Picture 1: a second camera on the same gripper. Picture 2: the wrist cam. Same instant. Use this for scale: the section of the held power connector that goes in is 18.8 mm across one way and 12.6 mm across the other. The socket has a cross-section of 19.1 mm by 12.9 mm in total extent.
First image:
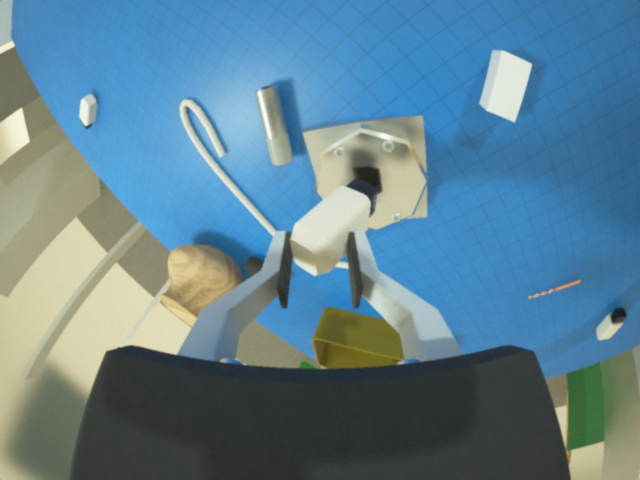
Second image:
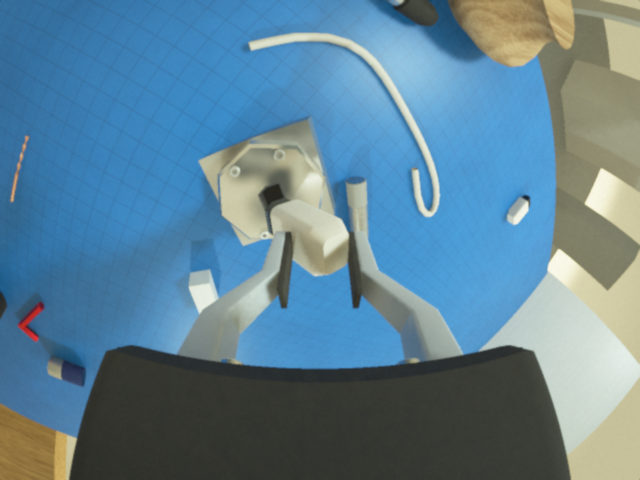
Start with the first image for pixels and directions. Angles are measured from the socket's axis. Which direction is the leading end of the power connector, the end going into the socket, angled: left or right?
right
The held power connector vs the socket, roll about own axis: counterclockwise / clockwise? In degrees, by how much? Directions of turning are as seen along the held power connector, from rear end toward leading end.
Clockwise, 14°
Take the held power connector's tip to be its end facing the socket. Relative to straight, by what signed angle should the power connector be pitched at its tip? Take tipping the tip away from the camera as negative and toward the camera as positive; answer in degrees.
-6°
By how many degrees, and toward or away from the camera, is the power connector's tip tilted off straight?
6 degrees, toward the camera.
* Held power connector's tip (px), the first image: (365, 196)
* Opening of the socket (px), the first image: (368, 181)
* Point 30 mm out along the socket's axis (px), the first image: (366, 211)
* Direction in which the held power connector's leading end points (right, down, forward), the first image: [0.62, -0.61, 0.49]
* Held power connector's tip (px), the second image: (276, 217)
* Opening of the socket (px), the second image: (273, 200)
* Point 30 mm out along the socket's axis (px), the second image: (275, 228)
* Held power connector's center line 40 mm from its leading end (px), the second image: (324, 246)
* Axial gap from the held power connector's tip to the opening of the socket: 18.0 mm
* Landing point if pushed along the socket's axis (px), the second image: (275, 201)
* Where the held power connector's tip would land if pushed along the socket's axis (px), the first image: (367, 180)
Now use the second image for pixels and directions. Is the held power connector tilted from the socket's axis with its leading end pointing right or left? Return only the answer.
Left
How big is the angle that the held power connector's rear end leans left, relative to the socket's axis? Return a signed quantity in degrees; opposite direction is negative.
-28
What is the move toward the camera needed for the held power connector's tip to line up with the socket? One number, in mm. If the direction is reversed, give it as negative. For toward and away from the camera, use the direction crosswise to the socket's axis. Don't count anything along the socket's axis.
+0.8
